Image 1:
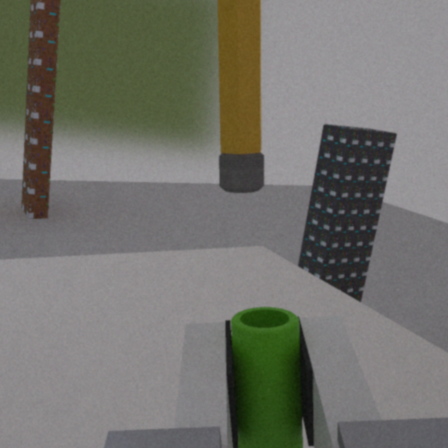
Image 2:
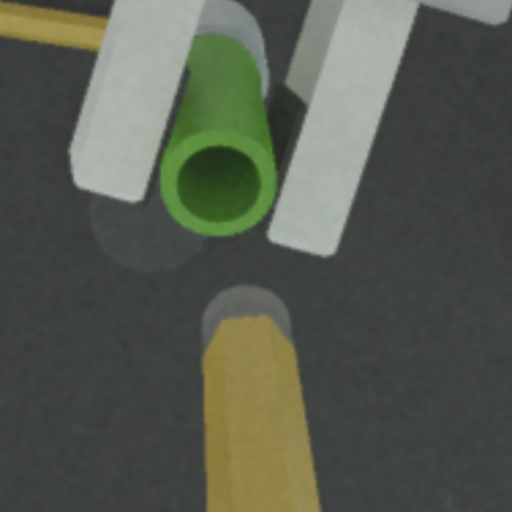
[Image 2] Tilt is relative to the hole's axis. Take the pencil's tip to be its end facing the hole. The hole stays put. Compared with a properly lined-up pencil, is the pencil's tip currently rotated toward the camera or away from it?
The tip is rotated 5° away from the camera.
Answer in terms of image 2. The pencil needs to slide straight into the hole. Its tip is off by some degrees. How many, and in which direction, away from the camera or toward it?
5 degrees, away from the camera.
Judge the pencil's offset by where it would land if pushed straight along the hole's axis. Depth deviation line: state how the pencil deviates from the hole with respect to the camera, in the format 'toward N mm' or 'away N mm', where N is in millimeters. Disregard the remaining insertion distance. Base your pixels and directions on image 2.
away 5 mm
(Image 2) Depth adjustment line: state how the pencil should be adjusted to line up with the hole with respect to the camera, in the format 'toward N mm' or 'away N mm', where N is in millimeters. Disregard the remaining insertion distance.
toward 5 mm
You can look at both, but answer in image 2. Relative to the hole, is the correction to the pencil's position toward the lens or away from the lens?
Toward the lens
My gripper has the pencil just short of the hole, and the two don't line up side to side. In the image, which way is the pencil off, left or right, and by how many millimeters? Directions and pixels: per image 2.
Right, 2 mm
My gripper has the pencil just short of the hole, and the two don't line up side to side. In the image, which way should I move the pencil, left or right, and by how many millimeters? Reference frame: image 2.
Left, 2 mm
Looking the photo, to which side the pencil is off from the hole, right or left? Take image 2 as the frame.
Right
